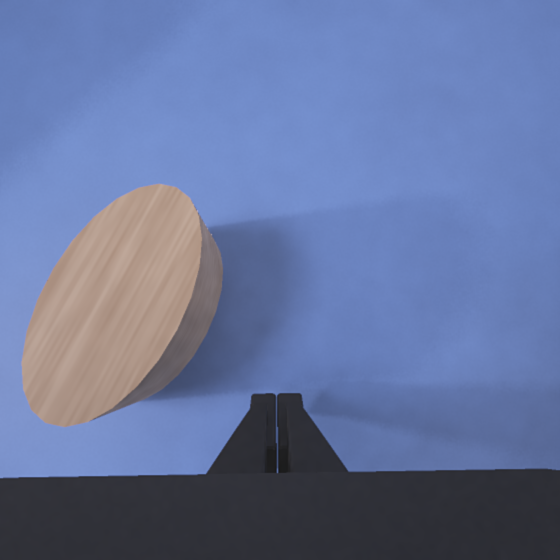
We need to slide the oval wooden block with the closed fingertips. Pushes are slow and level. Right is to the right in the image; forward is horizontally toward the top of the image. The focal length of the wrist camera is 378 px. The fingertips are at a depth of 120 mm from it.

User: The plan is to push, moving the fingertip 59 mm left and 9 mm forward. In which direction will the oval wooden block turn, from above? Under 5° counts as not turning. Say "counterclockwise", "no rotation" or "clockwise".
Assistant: clockwise
